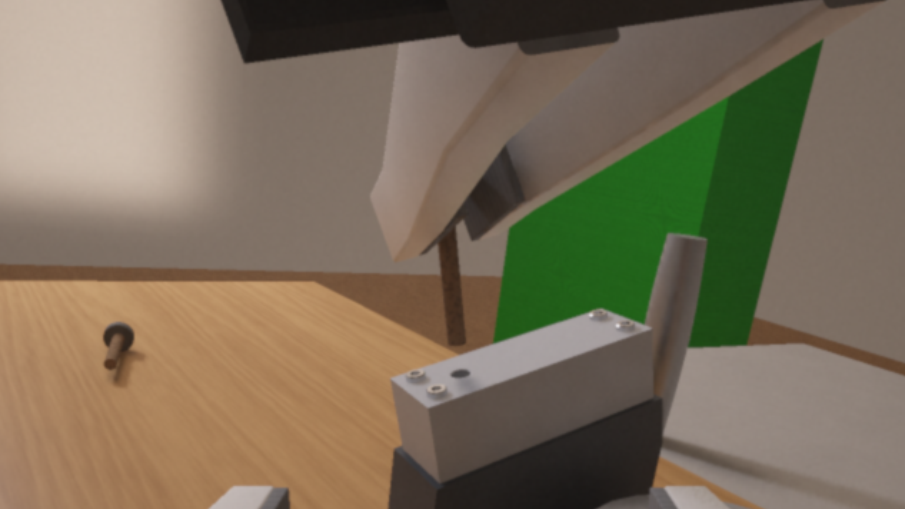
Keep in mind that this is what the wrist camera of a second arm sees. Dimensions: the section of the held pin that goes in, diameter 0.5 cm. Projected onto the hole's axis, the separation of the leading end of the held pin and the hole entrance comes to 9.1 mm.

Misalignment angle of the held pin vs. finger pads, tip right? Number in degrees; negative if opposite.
-2

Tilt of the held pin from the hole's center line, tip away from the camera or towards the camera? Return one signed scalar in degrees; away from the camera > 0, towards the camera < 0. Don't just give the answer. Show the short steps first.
Tip at (456, 342)
20 mm back along its center line: (450, 270)
If it were straight, that would be at (447, 271)
The difference has a component of 0.5 px away from the camera
At about 1.11 px/mm, that's 0.5 / 1.11 = 0.5 mm
Its back end leans asin(0.5 / 20) = 1° that way, so its tip points towards the camera
Final answer: -1

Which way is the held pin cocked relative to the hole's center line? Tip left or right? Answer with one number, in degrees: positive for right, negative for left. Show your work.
Tip at (456, 342)
20 mm back along its center line: (450, 270)
If it were straight, that would be at (447, 271)
The difference has a component of 2.9 px right
At about 3.88 px/mm, that's 2.9 / 3.88 = 0.7 mm
Its back end leans asin(0.7 / 20) = 2° that way, so its tip points left
Final answer: -2

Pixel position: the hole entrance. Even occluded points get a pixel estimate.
(460, 373)

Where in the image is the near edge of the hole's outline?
(461, 377)

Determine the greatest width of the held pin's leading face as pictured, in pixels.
19 px

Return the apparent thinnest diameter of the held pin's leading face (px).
7 px

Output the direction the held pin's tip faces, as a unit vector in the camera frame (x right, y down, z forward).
[0.08, 0.90, 0.42]

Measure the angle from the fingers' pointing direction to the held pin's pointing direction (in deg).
61°

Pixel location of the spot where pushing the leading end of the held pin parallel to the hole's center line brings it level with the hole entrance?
(460, 373)
